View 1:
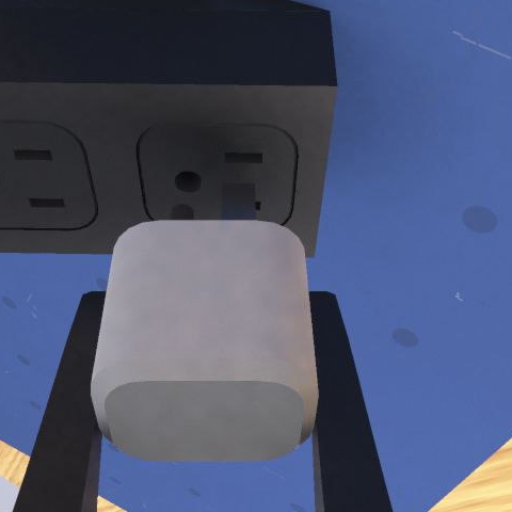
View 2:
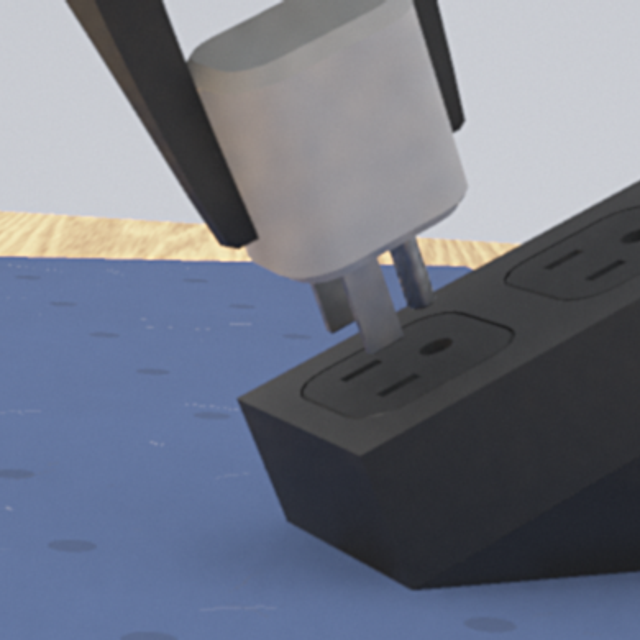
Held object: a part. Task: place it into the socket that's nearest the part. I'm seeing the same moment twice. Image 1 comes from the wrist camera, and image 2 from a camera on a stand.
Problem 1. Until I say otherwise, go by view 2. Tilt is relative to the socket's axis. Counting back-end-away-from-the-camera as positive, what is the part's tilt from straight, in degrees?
-6.1 degrees
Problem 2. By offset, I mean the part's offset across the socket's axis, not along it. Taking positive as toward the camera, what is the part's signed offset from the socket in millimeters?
-1.7 mm
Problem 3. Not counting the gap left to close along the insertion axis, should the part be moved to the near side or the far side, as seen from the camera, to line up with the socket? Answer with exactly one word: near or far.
near
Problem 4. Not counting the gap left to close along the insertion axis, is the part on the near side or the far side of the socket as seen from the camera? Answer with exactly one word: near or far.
far
